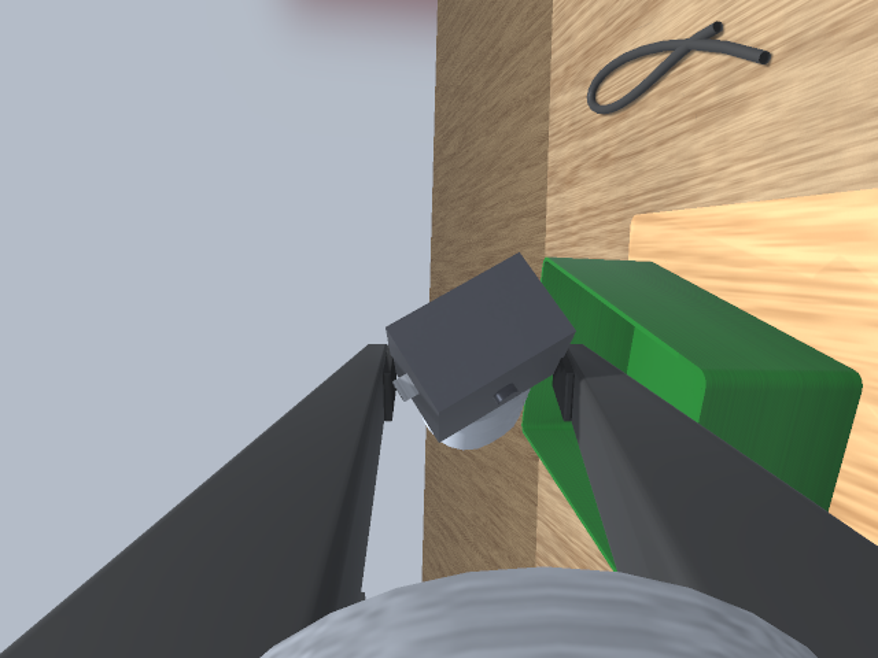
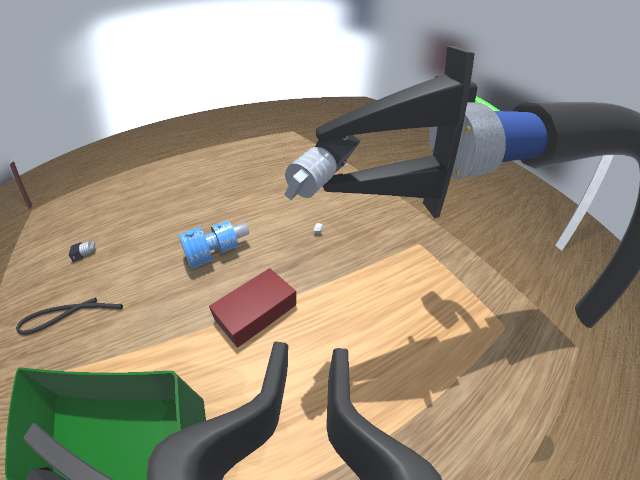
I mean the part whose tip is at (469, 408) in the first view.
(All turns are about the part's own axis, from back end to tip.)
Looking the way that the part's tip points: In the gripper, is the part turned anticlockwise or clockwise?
Anticlockwise
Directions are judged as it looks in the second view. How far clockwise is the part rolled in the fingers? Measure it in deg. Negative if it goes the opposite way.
31.4
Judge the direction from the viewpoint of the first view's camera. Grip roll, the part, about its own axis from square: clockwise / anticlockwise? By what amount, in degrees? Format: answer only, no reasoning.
31.4 degrees anticlockwise
